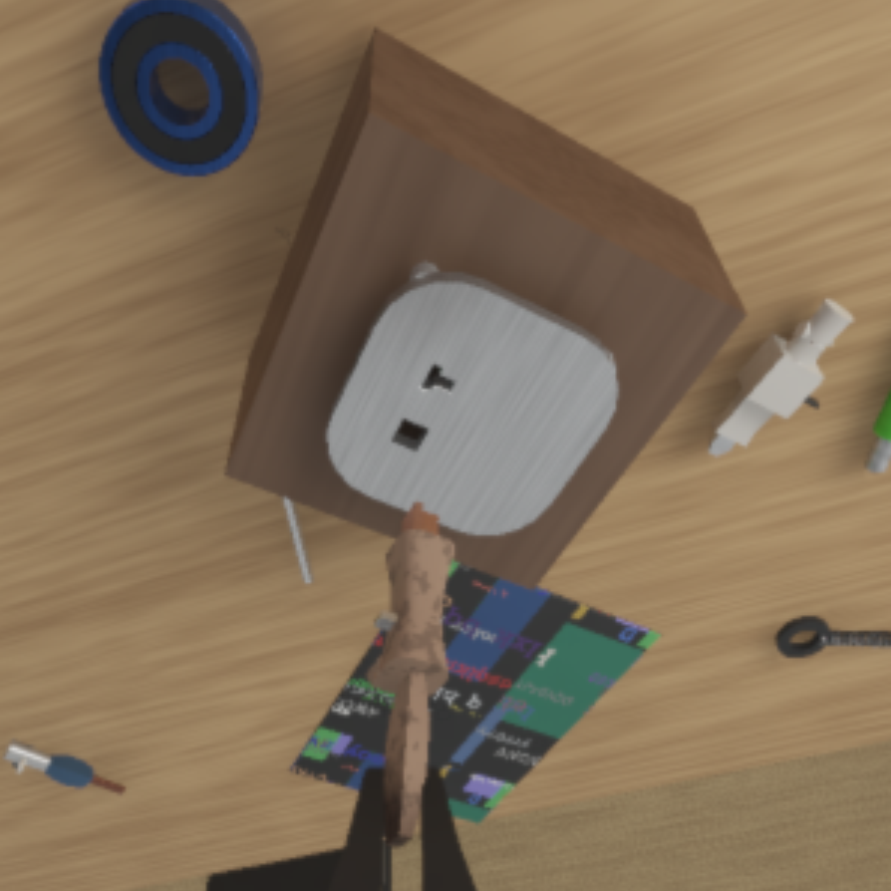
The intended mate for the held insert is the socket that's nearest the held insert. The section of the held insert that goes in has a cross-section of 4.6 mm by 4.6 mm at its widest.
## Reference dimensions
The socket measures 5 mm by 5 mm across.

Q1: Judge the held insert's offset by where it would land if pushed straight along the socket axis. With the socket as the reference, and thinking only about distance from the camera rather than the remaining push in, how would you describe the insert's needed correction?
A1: Closer to the camera
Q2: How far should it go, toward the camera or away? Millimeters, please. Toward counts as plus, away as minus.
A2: +1 mm
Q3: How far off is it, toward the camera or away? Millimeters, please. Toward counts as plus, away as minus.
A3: -1 mm
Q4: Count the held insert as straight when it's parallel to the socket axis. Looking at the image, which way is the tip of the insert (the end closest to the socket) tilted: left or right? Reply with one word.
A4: right
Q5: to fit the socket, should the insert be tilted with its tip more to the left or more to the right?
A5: left
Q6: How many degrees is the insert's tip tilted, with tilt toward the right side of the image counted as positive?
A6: 4.4°
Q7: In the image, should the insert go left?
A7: No
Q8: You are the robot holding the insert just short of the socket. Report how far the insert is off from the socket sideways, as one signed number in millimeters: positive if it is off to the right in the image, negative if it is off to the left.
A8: -4 mm
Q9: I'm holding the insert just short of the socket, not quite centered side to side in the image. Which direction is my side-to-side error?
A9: Leftward.
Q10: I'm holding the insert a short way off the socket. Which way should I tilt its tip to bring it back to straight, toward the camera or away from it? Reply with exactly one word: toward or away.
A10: away
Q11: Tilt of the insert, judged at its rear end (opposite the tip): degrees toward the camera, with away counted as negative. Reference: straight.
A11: -10.9°
